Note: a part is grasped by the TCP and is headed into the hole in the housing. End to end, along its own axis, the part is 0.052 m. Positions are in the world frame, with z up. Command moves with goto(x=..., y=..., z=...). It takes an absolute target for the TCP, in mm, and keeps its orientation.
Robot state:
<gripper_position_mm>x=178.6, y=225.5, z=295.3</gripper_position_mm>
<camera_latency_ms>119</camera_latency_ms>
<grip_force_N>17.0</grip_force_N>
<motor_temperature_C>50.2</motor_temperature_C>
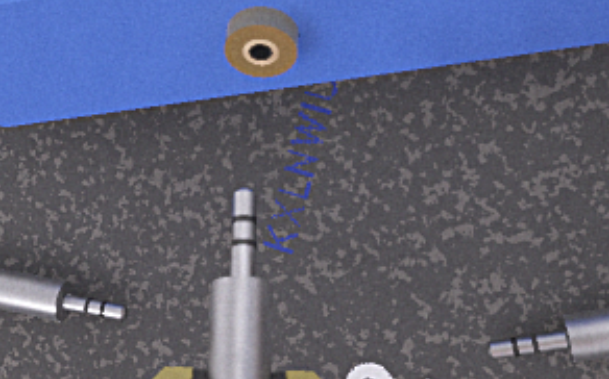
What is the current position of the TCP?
x=178.6, y=225.5, z=295.3
